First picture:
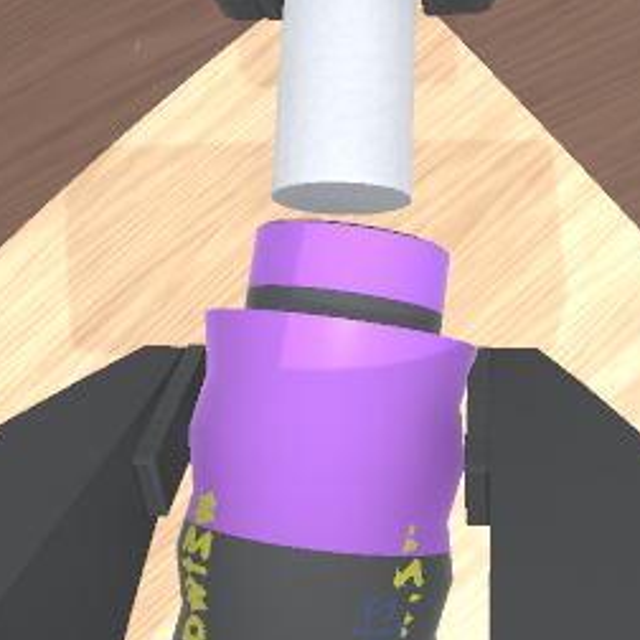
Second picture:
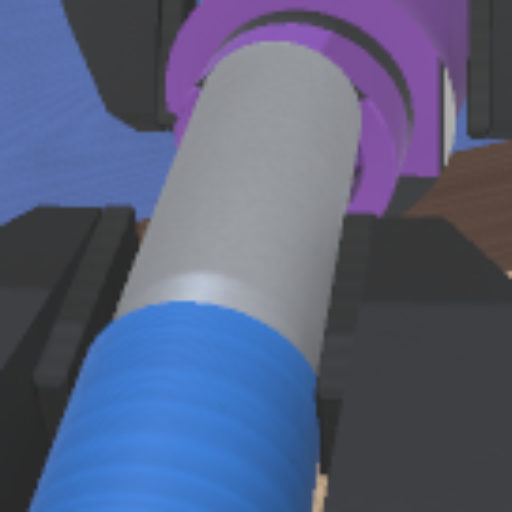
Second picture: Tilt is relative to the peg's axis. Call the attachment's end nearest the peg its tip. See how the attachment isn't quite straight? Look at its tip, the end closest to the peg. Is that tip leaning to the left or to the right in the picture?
Left
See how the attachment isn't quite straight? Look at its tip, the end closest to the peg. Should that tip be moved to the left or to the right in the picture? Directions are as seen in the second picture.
Right
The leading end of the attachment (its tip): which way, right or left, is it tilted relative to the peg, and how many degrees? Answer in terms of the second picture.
Left, 6°
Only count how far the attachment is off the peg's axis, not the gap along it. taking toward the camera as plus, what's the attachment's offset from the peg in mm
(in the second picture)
-6.3 mm
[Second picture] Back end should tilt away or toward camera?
away
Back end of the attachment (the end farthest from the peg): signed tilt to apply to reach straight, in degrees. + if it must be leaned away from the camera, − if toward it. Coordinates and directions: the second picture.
3°
